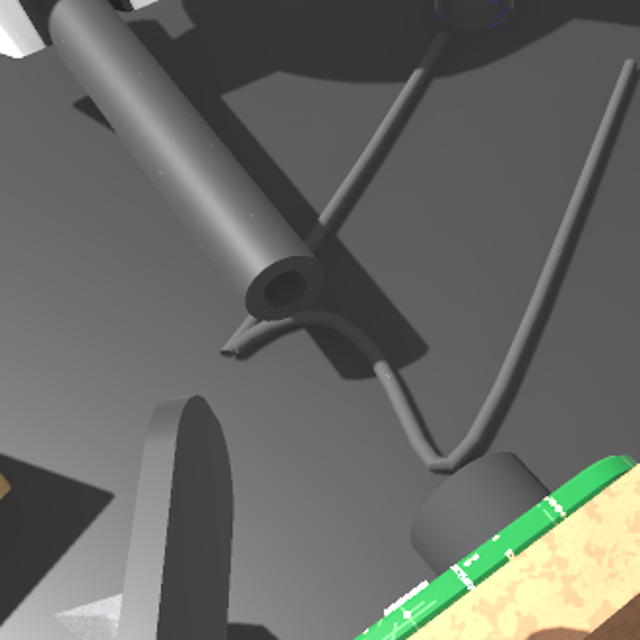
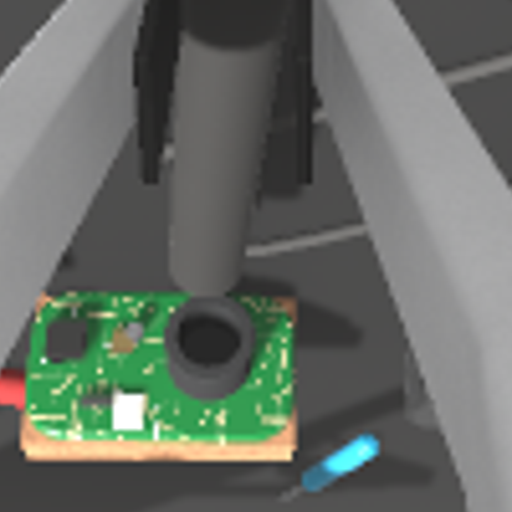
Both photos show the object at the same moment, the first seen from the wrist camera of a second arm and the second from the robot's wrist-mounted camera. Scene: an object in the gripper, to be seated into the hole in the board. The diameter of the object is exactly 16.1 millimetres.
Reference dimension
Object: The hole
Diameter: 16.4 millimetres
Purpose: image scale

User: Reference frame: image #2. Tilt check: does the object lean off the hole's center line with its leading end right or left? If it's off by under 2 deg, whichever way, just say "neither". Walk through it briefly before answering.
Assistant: Leading end at (206, 261)
50 mm back along its center line: (218, 153)
If it were straight, that would be at (204, 151)
The difference has a component of 13.6 px right
At about 5.53 px/mm, that's 13.6 / 5.53 = 2.5 mm
Its tail end leans asin(2.5 / 50) = 3° that way, so its leading end points left
Answer: Left

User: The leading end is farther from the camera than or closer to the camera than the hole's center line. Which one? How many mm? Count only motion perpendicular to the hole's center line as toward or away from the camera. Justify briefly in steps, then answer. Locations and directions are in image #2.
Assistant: Image #2: leading end at (206, 261), hole at (209, 335)
Image #1: leading end at (285, 289), hole at (465, 500)
Let g be the gap along the axis, d the offset away from image #2's camera, and s the offset to the right in image #2
s ≈ -0.6 mm
In image #2 it looks 15.2 mm out along the axis: 0.34 g + 0.94 d = 15.2
In image #1 it looks 52.9 mm out along the axis: 0.91 g - 0.39 d - 0.13 s = 52.9
Solving: g = 56.3 mm, d = -4.2 mm
Answer: 4.2 mm closer
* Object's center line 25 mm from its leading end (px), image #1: (225, 211)
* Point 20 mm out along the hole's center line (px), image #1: (398, 424)
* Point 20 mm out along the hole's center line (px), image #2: (209, 305)
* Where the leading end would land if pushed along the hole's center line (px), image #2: (207, 351)
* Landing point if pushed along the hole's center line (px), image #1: (462, 489)
